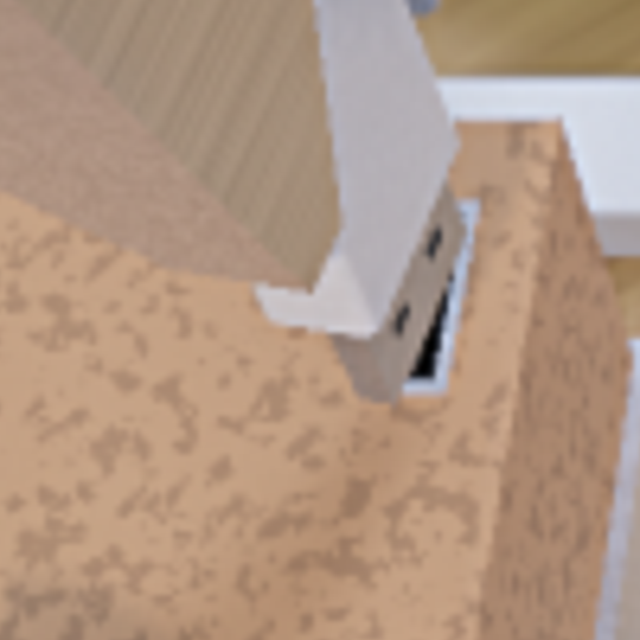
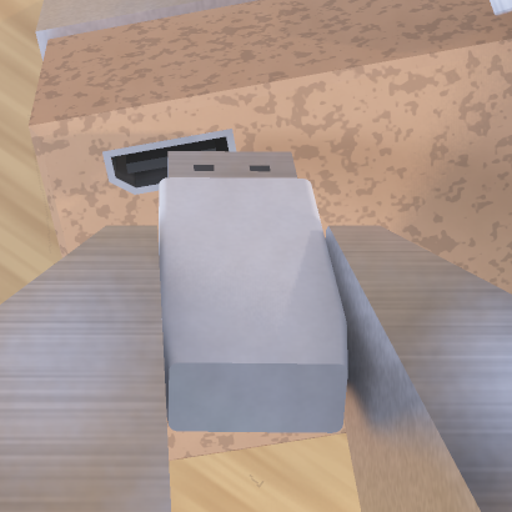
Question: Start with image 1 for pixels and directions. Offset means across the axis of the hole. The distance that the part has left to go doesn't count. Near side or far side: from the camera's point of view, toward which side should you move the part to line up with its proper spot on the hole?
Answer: Far side
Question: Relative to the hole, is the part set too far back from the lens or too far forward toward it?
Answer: Too far forward toward the lens, 7.0 mm.
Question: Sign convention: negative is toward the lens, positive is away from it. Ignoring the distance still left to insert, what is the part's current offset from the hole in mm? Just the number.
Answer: -7.0
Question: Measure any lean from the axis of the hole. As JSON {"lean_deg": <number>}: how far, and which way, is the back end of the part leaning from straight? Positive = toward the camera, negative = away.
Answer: {"lean_deg": -2}
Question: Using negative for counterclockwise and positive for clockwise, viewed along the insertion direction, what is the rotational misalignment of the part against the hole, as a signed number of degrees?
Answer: +11°
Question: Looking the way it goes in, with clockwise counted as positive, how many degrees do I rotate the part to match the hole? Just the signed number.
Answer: -11
